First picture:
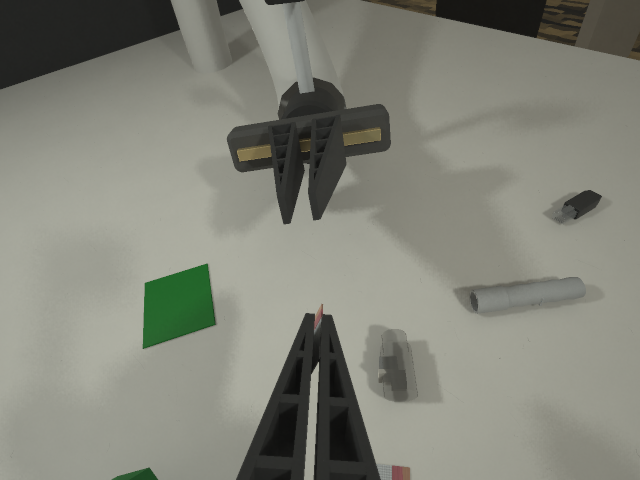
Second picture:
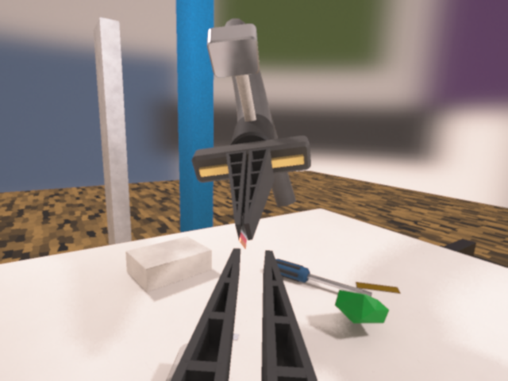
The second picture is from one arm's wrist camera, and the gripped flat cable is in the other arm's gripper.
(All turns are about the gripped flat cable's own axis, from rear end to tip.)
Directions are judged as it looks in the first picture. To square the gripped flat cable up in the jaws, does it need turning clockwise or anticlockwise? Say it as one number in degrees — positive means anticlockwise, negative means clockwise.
19.9
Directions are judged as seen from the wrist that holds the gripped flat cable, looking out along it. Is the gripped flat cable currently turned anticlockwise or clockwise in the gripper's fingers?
Clockwise
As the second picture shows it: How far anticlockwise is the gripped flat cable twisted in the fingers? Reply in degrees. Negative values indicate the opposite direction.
19.9
